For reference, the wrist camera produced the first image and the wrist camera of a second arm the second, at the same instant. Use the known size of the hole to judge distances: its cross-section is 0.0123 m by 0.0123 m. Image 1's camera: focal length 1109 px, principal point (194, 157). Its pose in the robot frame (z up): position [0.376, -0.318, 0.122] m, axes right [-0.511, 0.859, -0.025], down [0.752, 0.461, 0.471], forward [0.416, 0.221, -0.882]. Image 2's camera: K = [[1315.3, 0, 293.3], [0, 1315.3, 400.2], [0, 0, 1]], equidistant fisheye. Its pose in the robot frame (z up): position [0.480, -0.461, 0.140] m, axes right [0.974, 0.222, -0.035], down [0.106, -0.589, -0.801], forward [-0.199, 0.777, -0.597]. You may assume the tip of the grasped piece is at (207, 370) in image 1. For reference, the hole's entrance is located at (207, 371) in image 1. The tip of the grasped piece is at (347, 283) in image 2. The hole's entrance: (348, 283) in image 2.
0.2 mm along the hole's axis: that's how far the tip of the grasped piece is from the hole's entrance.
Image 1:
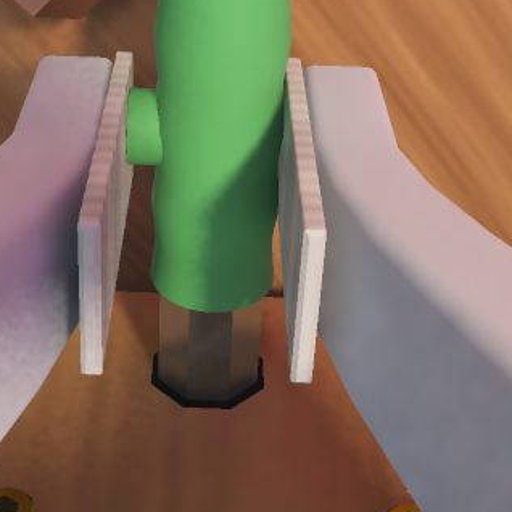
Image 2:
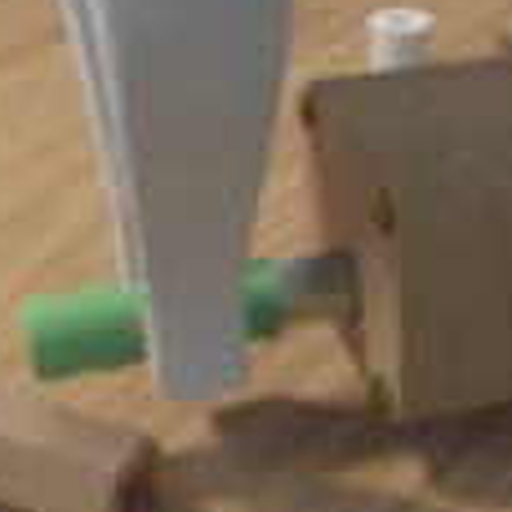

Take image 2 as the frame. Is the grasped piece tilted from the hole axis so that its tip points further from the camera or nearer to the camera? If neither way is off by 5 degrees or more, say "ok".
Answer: ok
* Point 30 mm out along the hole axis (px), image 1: (218, 129)
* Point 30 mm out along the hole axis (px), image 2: (171, 316)
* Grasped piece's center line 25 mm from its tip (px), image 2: (200, 310)
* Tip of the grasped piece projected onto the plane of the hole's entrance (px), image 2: (348, 283)
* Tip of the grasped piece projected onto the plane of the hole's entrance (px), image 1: (207, 371)
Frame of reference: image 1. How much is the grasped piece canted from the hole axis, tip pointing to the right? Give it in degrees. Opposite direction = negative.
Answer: 0.0
